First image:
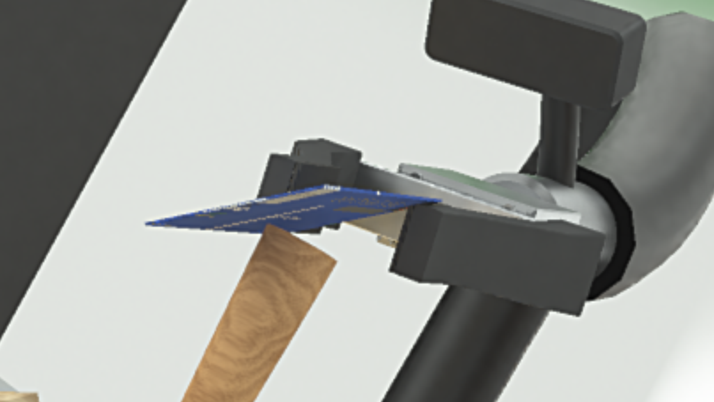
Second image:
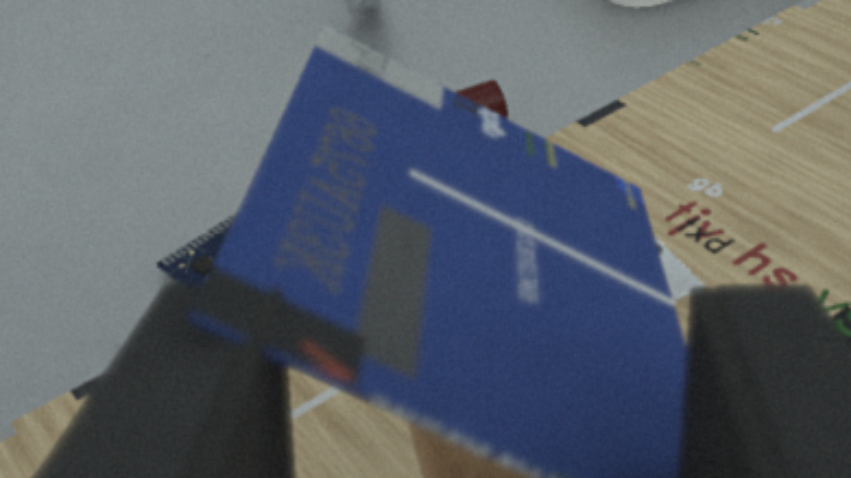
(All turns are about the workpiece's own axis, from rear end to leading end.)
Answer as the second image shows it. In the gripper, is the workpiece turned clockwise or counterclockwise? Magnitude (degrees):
29° clockwise
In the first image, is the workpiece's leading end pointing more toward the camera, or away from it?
Toward
